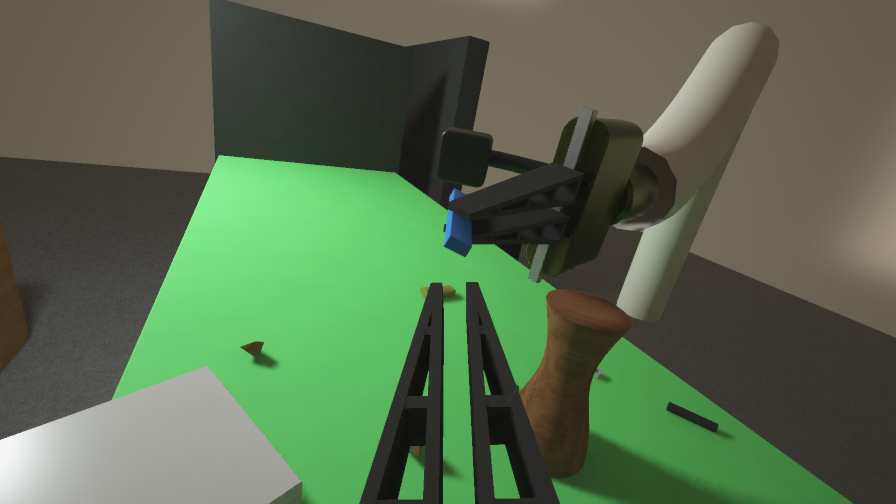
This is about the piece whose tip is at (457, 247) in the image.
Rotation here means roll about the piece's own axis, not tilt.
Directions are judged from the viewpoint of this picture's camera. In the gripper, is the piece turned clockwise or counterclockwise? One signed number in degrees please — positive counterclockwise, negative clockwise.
-18
